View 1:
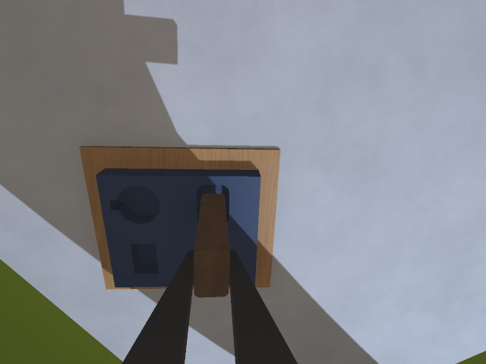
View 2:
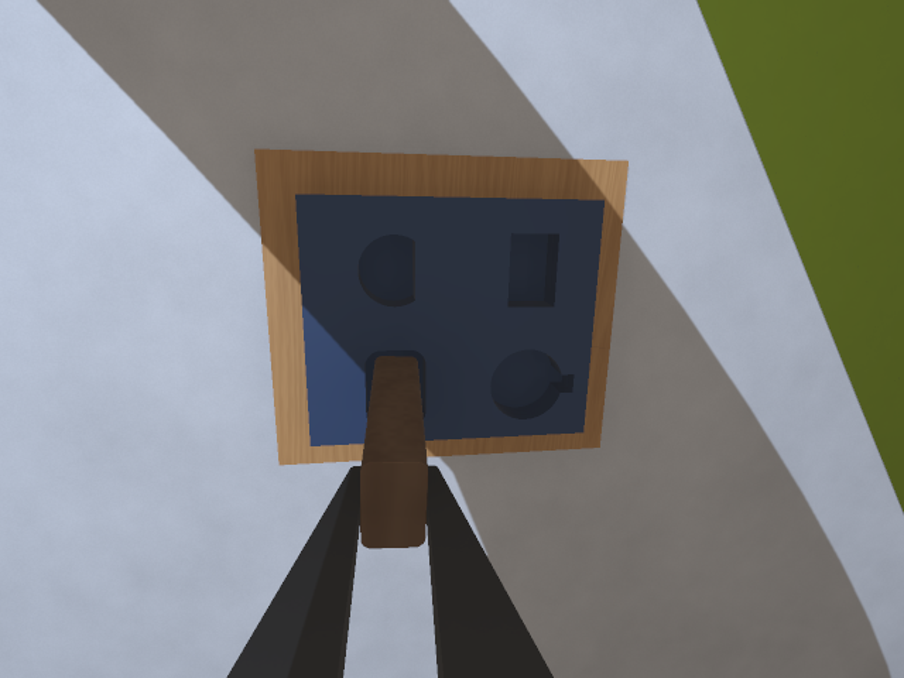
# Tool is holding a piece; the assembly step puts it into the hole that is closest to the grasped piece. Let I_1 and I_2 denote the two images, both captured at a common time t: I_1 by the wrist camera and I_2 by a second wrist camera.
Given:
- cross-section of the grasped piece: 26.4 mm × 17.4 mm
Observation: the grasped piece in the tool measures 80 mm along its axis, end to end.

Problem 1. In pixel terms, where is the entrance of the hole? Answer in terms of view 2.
(396, 389)
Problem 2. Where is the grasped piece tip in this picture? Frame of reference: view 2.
(396, 386)
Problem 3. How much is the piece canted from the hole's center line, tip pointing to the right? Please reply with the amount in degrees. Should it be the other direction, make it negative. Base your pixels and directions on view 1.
-2
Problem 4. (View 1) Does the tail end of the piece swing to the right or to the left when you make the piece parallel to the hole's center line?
left
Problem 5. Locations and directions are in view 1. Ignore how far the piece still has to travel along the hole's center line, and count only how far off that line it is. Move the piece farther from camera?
No
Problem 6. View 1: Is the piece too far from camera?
Yes
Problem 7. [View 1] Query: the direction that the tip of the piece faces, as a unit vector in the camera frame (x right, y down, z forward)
[-0.10, -0.30, 0.95]
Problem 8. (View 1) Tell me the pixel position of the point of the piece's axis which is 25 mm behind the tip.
(212, 224)
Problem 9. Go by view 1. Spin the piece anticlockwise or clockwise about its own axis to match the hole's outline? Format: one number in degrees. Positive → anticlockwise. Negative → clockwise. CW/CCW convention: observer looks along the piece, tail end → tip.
+2
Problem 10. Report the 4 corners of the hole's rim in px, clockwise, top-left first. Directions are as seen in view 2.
(364, 351), (426, 349), (425, 426), (366, 428)
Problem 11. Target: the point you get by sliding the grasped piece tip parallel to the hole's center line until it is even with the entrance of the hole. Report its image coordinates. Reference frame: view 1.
(213, 208)
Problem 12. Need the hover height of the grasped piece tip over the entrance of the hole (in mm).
2.5
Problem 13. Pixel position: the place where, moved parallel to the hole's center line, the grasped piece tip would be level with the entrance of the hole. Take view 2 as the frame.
(395, 384)
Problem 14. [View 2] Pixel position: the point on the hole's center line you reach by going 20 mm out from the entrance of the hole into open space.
(398, 408)
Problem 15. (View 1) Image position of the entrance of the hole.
(212, 205)
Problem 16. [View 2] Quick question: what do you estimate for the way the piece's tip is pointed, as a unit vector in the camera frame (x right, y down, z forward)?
[-0.10, -0.30, 0.95]
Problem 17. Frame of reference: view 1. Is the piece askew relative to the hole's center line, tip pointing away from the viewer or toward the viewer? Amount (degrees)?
3 deg away
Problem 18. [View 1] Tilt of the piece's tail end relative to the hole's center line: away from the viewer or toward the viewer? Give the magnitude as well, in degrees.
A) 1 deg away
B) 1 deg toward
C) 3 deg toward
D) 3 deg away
C
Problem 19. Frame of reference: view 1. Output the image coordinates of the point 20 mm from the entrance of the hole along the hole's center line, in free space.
(211, 217)
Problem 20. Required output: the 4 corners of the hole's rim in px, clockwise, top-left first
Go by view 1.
(195, 184), (229, 184), (229, 224), (197, 224)
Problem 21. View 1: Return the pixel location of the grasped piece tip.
(212, 209)
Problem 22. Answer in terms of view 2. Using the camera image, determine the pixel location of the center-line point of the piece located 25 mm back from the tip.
(395, 413)
